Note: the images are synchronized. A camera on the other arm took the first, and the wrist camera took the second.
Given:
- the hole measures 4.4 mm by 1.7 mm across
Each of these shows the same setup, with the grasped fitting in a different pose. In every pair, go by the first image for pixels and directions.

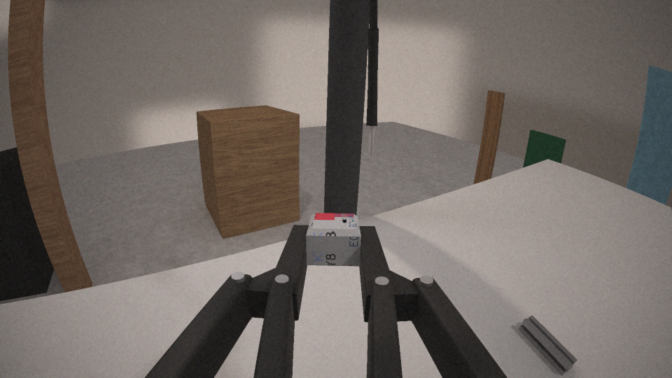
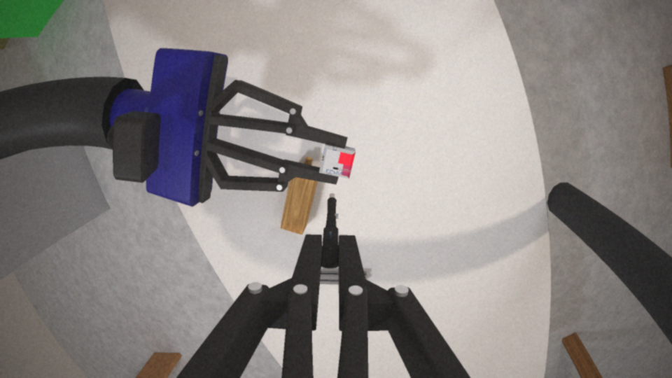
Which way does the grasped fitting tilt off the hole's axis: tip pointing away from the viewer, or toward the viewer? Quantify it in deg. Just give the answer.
0°
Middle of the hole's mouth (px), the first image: [344, 221]
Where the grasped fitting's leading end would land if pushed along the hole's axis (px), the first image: [367, 221]

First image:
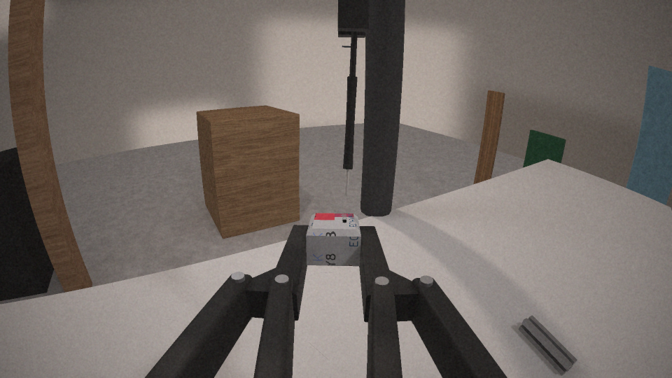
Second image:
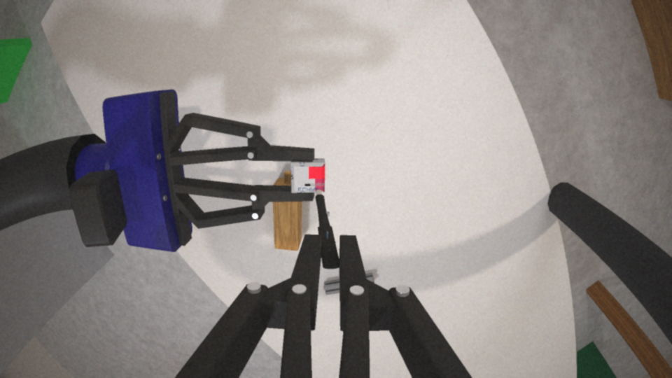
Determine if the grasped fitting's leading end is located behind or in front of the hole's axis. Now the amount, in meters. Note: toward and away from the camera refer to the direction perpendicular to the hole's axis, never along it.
0.0076 m behind
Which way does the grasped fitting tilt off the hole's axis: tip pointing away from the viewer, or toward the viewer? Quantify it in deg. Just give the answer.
2° toward
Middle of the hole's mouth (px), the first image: [344, 221]
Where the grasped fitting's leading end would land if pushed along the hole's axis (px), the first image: [345, 215]

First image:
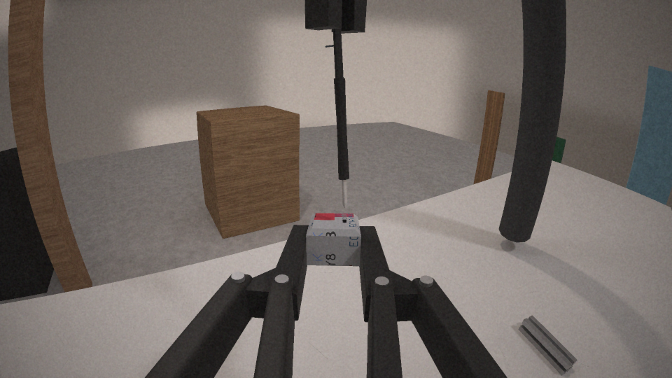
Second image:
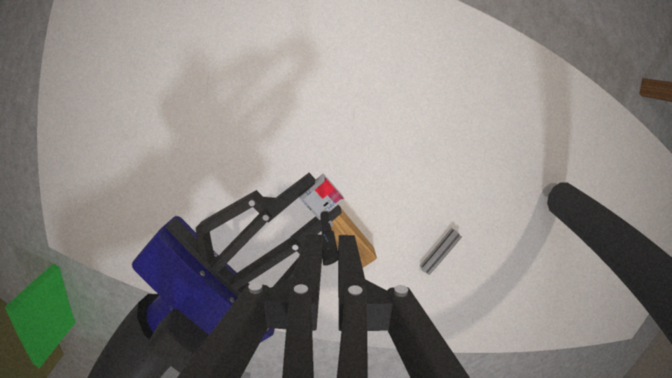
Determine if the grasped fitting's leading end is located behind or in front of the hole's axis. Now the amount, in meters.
0.0028 m in front
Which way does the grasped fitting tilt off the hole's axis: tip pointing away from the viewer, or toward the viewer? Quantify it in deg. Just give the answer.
0°
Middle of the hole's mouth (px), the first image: [344, 221]
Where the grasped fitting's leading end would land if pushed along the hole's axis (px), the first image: [344, 223]
